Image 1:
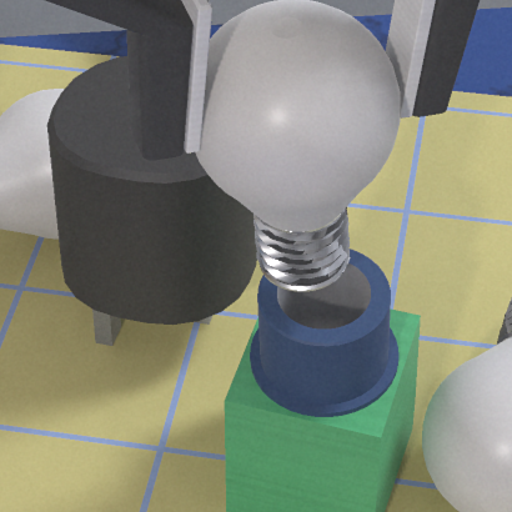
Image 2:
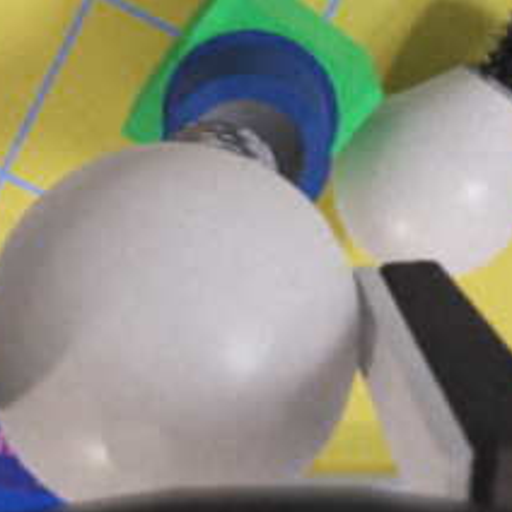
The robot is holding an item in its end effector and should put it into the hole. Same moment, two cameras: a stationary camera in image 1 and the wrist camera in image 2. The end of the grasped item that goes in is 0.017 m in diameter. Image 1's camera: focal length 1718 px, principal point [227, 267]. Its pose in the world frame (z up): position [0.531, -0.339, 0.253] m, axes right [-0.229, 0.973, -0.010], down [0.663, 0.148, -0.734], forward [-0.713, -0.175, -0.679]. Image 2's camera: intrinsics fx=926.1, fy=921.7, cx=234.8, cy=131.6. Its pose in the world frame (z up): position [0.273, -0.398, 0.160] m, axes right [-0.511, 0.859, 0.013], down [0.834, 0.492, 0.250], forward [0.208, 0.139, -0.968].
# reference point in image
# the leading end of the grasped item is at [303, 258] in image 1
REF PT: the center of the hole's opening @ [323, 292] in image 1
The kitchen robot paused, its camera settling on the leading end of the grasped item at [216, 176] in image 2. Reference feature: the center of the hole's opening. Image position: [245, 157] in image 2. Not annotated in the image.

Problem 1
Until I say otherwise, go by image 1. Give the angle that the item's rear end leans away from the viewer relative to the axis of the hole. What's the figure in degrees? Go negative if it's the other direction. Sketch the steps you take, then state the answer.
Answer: Leading end at [303, 258]
50 mm back along its center line: [288, 54]
If it were straight, that would be at [300, 50]
The difference has a component of 3.0 px toward the viewer
At about 4.2 px/mm, that's 3.0 / 4.2 = 0.7 mm
Its rear end leans asin(0.7 / 50) = 1° that way, so its leading end points away from the viewer
=> -1
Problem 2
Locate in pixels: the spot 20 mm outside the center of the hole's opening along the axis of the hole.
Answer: [323, 219]
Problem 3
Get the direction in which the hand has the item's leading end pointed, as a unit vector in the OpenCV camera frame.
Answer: [0.08, 0.65, 0.76]
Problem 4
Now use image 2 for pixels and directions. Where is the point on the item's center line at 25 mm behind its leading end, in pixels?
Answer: [190, 263]
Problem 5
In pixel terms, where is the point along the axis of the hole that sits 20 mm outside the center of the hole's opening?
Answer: [238, 215]
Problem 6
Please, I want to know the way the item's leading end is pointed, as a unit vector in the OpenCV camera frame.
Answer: [0.09, -0.33, 0.94]
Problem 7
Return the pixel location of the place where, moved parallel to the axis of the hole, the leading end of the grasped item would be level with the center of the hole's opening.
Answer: [220, 150]
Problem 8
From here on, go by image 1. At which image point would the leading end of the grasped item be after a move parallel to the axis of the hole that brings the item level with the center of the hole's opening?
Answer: [304, 293]
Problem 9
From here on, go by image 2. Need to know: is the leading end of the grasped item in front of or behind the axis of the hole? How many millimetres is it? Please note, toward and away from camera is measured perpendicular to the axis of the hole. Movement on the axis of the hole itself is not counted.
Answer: 0.5 mm in front
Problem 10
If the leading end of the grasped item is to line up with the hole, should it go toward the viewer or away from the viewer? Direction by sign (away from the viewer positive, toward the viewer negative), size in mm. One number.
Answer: 0.5
